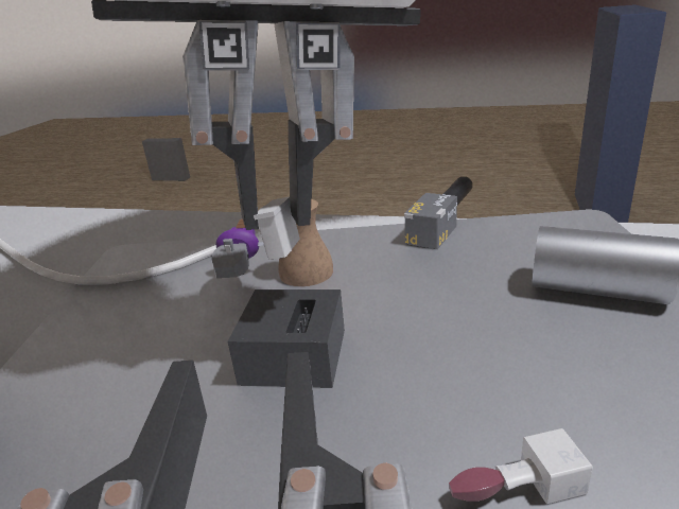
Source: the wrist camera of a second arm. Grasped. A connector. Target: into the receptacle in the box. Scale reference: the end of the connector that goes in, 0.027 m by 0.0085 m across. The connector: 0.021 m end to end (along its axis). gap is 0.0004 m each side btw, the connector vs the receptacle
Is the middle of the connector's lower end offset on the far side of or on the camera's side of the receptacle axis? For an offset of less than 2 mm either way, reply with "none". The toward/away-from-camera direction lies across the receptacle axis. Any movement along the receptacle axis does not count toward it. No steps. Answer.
Far side
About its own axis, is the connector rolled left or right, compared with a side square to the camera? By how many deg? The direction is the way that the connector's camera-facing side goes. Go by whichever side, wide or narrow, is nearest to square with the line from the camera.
Left, 19°
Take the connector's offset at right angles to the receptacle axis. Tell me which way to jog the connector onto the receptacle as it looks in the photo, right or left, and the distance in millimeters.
Right, 3 millimeters
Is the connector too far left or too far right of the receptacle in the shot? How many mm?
Left, 3 mm
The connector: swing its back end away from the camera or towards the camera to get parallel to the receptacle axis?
Towards
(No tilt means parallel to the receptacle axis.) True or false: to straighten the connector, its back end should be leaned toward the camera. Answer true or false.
true
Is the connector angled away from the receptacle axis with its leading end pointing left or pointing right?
Right
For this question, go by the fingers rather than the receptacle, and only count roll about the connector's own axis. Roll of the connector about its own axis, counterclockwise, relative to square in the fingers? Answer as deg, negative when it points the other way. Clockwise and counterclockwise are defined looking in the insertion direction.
-25
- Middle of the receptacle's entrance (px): (301, 315)
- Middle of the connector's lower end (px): (284, 249)
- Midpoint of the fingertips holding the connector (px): (275, 220)
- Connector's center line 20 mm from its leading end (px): (273, 207)
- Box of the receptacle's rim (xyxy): [285, 299, 316, 333]
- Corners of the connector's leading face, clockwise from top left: (283, 242), (300, 238), (286, 257), (267, 260)
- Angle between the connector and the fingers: 14°
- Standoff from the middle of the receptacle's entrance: 31 mm
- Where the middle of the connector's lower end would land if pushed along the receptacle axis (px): (293, 307)
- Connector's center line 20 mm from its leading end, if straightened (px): (278, 208)
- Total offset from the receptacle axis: 9 mm
